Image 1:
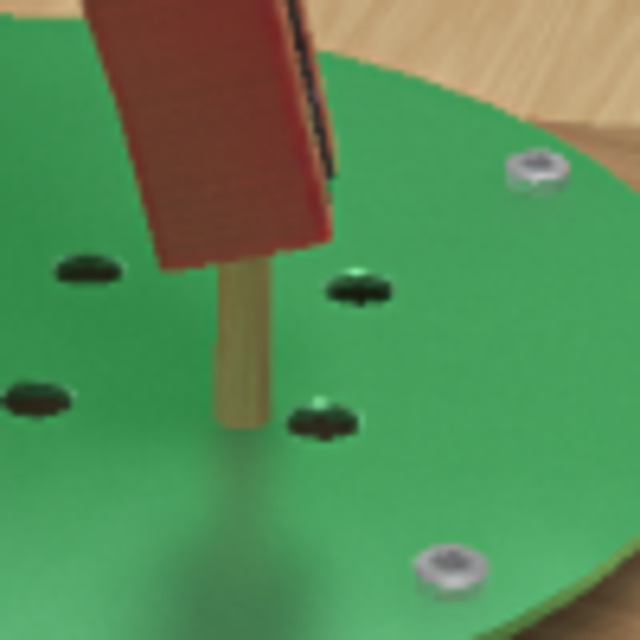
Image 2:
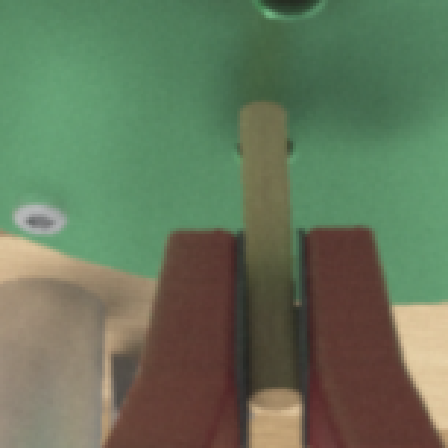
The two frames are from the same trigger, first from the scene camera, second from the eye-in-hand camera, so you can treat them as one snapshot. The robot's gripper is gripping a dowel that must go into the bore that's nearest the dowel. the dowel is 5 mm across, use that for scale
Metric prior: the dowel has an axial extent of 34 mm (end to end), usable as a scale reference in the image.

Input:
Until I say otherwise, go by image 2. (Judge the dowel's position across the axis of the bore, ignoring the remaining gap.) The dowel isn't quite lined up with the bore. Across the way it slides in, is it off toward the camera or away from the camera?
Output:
toward
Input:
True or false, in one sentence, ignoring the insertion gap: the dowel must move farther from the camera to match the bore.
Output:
True, it must move farther from the camera.
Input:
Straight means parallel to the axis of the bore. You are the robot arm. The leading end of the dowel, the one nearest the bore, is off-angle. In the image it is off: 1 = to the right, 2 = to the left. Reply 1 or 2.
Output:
2
